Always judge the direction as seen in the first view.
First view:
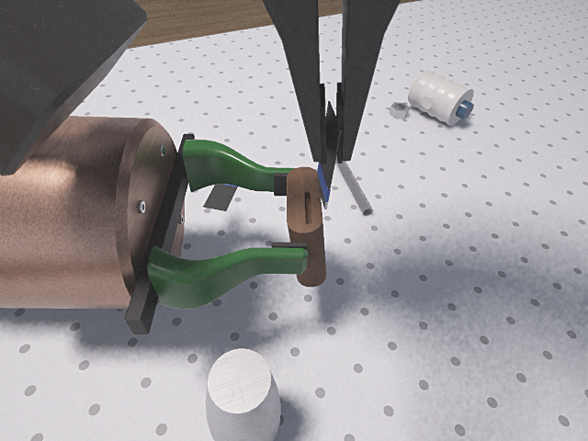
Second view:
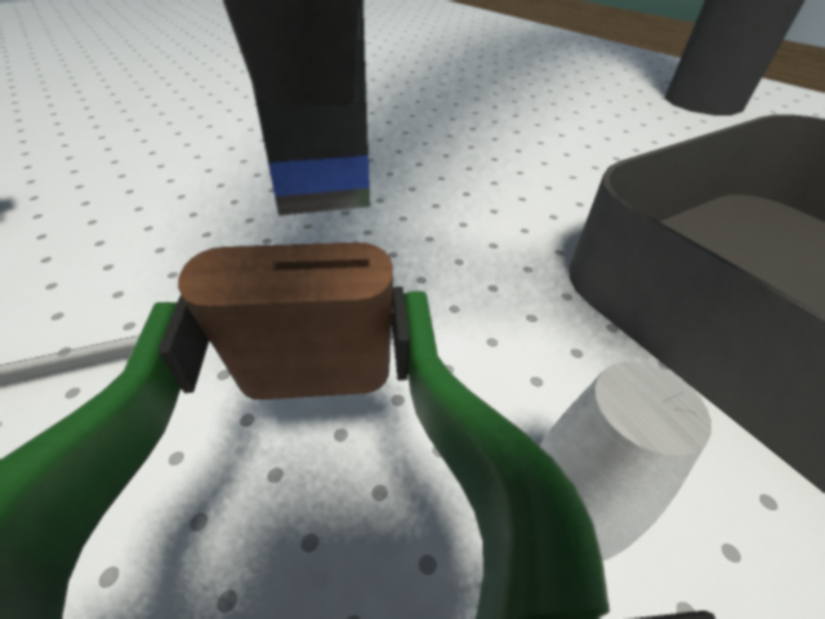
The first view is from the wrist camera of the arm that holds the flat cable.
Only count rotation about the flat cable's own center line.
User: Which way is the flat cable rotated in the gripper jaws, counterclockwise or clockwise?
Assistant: Counterclockwise

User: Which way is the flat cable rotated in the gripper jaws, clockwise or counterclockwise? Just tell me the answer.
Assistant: Counterclockwise
